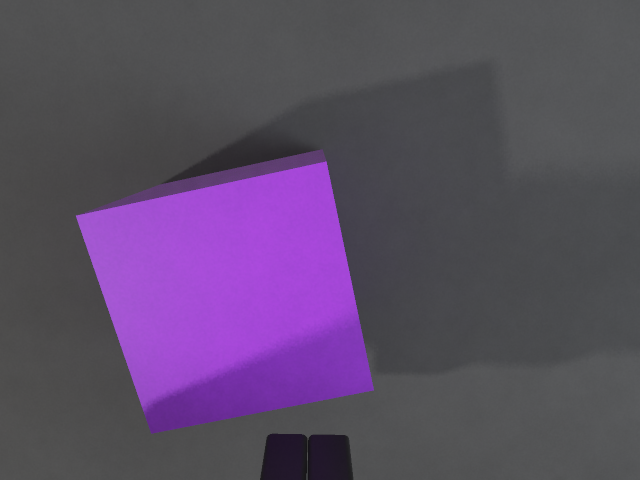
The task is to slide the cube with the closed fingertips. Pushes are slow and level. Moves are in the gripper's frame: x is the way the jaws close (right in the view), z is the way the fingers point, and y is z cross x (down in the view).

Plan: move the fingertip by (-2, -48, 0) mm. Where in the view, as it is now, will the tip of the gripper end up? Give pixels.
(304, 304)

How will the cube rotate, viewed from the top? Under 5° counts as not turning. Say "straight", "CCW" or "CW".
CCW

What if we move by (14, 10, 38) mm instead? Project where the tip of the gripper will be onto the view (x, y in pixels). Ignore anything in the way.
(345, 410)

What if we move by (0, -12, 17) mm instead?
(309, 389)

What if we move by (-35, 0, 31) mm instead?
(209, 395)

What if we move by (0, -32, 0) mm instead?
(309, 358)

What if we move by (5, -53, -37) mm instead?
(336, 351)

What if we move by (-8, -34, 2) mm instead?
(282, 346)

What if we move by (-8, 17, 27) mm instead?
(285, 444)
